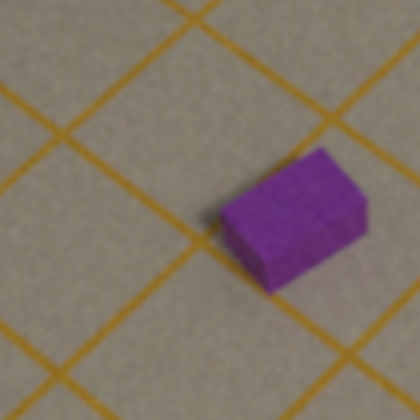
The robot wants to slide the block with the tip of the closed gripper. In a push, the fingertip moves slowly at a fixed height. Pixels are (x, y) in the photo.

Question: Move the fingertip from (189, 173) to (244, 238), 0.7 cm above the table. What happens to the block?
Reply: It slides, and turns counterclockwise by about 35° (seen from above).
